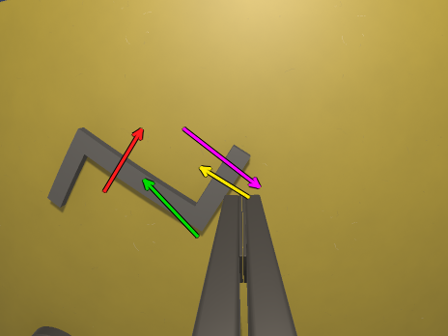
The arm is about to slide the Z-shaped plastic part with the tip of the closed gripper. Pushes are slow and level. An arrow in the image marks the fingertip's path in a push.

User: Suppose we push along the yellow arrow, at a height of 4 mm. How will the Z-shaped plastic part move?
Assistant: It slides, and turns counterclockwise by about 10° (seen from above).

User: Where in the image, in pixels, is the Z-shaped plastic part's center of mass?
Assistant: (139, 178)

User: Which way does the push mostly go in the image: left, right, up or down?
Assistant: left
